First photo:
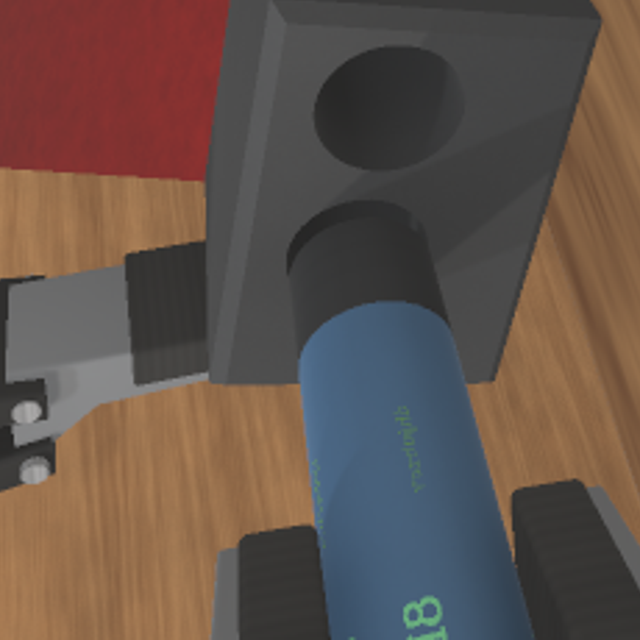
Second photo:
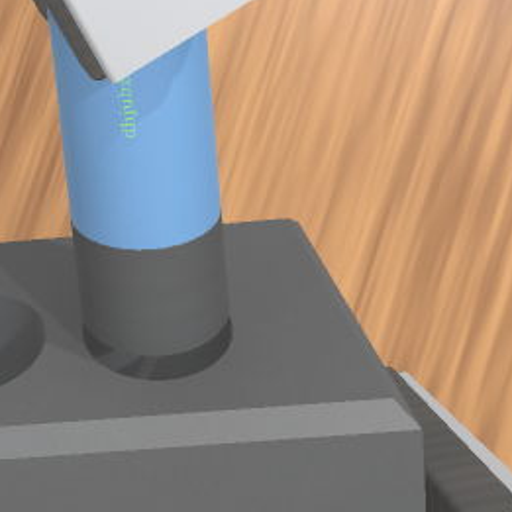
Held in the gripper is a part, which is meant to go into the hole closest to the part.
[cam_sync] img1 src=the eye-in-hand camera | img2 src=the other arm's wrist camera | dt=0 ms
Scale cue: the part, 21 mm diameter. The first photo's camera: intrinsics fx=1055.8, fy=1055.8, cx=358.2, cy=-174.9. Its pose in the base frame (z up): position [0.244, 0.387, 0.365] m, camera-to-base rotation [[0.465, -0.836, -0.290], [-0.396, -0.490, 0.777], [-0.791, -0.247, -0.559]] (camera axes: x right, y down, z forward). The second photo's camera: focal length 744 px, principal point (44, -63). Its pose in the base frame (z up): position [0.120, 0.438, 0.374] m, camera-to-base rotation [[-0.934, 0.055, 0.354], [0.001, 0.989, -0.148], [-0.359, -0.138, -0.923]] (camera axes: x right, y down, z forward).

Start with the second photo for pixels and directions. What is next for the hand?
It's lined up and straight, so guide it straight in.
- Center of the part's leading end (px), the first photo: (360, 271)
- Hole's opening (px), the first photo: (358, 256)
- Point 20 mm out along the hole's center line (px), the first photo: (380, 373)
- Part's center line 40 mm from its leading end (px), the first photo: (413, 551)
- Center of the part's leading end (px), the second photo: (154, 307)
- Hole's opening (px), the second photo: (156, 326)
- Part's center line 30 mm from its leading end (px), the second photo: (134, 106)
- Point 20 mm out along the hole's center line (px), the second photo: (143, 195)
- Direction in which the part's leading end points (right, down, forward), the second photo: [0.11, 0.99, 0.13]
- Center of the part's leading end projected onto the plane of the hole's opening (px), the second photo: (155, 326)
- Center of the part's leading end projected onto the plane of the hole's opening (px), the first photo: (357, 255)
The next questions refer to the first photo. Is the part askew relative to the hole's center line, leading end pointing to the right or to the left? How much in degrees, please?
0°
